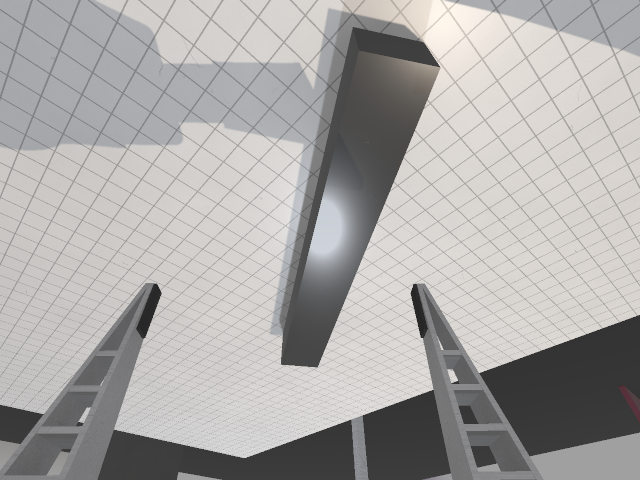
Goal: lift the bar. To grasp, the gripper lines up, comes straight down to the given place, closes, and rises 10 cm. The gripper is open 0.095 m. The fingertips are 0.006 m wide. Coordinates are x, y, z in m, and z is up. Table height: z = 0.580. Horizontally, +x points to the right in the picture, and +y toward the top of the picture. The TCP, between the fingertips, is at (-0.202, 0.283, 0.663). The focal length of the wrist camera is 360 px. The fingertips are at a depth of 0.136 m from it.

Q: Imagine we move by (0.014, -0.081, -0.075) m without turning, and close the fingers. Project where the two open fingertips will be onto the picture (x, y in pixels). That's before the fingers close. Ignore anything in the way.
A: (251, 272) and (390, 272)

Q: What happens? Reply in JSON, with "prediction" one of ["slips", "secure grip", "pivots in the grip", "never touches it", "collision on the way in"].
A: {"prediction": "secure grip"}

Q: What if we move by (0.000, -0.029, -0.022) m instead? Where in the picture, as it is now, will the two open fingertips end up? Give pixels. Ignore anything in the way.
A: (192, 288) and (392, 288)

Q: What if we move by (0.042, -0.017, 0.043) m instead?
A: (266, 426) and (556, 424)

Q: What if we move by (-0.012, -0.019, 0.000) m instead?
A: (145, 316) and (374, 316)

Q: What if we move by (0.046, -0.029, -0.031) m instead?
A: (291, 273) and (482, 273)

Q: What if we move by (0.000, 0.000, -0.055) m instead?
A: (194, 197) and (390, 198)

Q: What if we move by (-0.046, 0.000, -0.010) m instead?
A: (50, 269) and (292, 269)
